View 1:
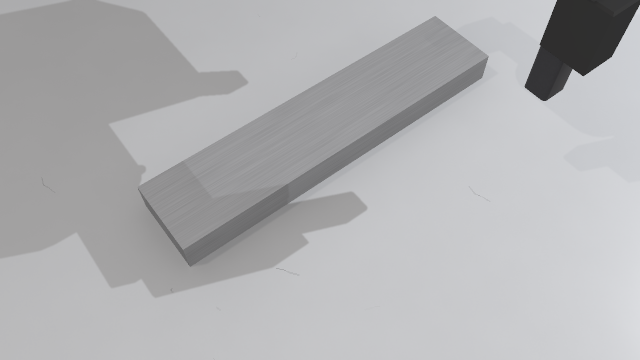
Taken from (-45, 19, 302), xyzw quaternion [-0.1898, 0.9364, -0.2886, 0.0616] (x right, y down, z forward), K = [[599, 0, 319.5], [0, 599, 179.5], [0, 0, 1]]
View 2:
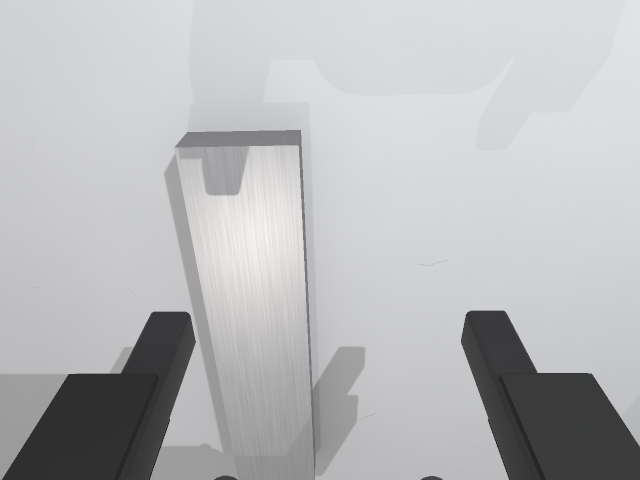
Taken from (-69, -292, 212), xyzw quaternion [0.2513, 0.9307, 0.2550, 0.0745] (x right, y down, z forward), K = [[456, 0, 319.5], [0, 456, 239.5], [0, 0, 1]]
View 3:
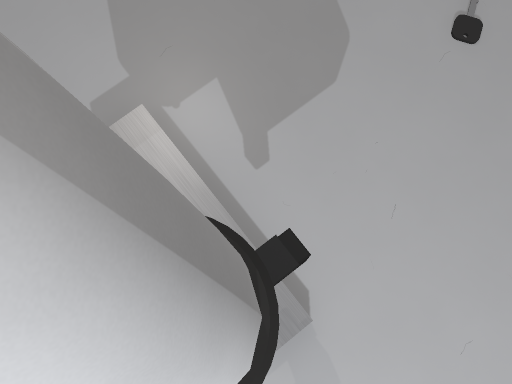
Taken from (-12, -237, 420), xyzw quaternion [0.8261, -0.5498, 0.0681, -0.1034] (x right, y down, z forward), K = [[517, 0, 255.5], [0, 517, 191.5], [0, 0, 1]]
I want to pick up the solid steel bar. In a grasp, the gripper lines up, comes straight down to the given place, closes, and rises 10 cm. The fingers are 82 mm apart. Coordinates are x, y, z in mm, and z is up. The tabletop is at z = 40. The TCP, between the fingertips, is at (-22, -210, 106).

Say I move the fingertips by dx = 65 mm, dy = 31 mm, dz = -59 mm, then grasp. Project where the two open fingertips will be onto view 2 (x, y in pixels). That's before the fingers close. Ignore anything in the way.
(158, 339) and (327, 339)

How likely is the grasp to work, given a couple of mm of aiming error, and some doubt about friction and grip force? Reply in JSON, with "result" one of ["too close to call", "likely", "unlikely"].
{"result": "likely"}
